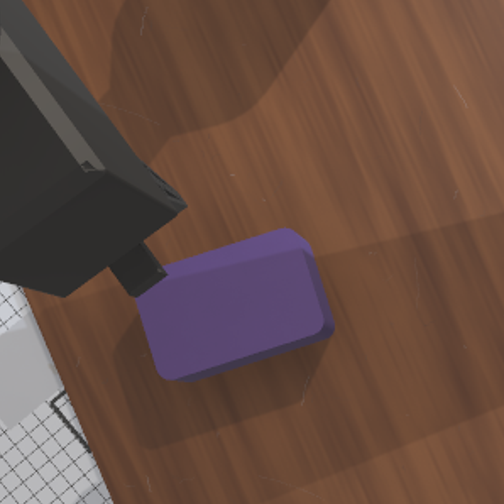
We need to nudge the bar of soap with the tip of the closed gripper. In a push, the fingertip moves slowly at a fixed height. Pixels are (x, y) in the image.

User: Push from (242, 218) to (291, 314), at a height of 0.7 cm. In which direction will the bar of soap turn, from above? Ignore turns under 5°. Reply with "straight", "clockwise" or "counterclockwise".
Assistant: clockwise
